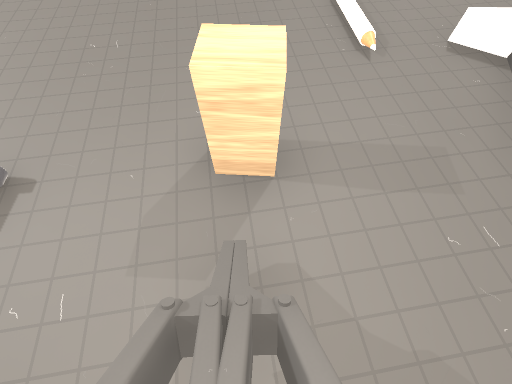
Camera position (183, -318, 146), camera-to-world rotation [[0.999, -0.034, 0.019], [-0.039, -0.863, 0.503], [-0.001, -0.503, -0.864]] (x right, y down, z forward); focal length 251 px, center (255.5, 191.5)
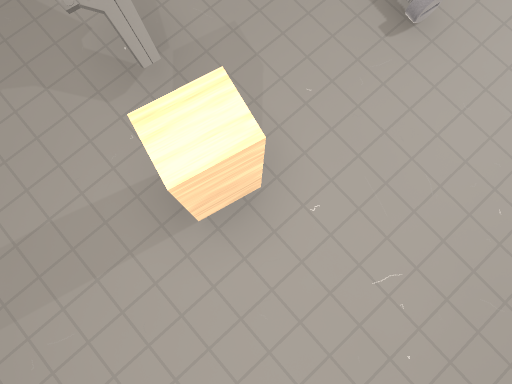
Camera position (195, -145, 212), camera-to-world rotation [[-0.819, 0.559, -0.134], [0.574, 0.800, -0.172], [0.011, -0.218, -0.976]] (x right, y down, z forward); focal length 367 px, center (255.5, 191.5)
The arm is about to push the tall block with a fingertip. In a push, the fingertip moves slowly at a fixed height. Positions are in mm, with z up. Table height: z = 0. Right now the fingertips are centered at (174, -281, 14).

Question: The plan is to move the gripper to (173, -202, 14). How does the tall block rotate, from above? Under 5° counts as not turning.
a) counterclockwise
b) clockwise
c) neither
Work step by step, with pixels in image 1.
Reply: The push goes from (235, 256) to (234, 142).
In image 1, it goes mostly up.
The center of mass is at (244, 113). Projected to the push's height, it's at (245, 142).
The push's line passes left of the center of mass.
Pushing up, left of the center of mass, turns it clockwise.
Answer: b
